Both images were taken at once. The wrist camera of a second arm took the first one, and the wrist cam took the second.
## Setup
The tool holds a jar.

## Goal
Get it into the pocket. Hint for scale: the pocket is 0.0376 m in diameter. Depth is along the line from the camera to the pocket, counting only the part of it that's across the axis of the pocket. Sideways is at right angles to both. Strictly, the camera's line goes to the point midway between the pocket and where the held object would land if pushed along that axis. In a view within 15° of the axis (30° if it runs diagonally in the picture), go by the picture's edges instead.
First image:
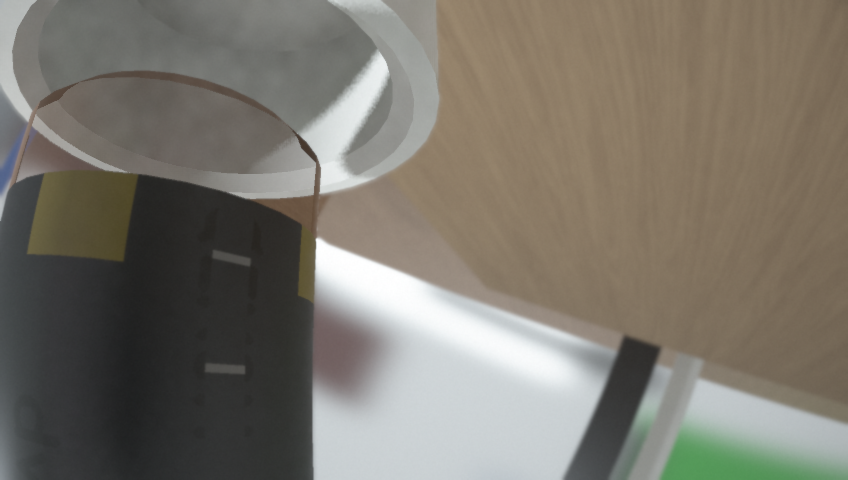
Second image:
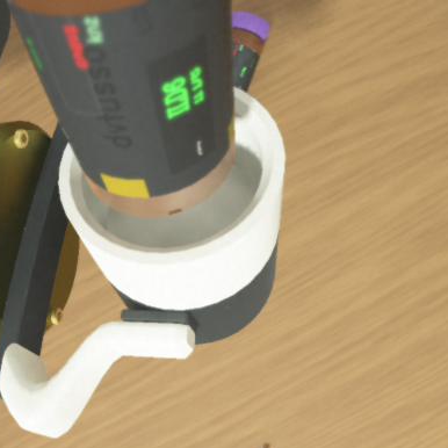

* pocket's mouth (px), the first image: [204, 116]
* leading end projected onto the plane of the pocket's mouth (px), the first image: [183, 113]
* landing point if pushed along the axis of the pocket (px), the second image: [163, 167]
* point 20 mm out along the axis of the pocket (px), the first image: [175, 321]
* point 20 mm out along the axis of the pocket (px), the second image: [153, 91]

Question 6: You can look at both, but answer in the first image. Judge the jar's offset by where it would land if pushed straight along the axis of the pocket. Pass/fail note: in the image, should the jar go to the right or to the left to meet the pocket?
To the right

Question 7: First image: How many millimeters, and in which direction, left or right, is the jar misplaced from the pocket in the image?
2.3 mm, left
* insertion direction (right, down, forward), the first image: [-0.01, -0.96, 0.27]
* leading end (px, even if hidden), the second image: [160, 156]
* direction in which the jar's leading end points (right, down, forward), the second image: [-0.07, 0.38, 0.92]
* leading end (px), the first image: [175, 147]
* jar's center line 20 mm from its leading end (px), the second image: [142, 84]
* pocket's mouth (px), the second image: [169, 158]
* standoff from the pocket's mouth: 3.9 mm
